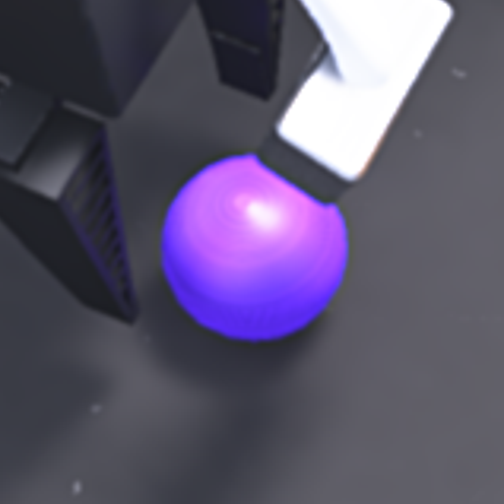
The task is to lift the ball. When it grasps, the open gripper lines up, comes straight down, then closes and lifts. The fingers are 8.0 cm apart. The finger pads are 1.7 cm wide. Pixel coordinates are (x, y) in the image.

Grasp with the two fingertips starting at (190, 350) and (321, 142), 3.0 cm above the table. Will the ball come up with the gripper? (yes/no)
yes
